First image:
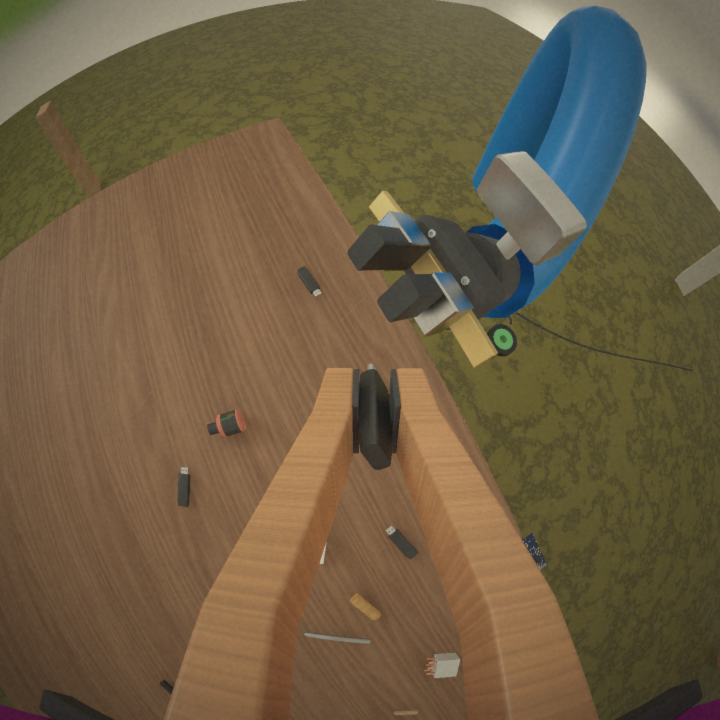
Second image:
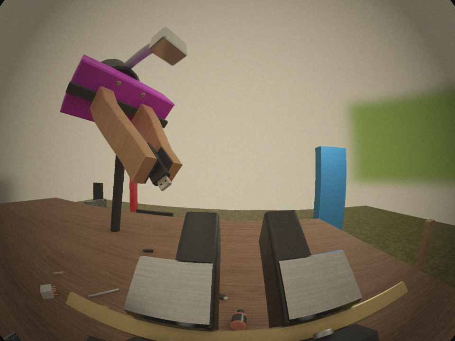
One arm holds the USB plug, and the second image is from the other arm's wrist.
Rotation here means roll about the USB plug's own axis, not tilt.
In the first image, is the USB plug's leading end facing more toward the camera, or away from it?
away

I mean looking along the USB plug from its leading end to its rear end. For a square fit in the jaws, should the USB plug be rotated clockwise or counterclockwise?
counterclockwise

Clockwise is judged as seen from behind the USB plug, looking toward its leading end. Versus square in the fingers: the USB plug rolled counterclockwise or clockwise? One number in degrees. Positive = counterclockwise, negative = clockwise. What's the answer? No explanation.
27

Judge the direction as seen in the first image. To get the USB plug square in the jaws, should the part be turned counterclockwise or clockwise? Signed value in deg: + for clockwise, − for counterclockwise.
27
